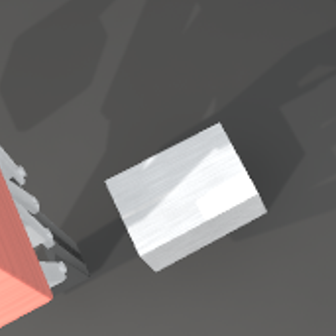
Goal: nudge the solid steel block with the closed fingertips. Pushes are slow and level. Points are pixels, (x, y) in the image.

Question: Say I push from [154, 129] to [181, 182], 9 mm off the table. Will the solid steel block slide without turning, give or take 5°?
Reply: Yes
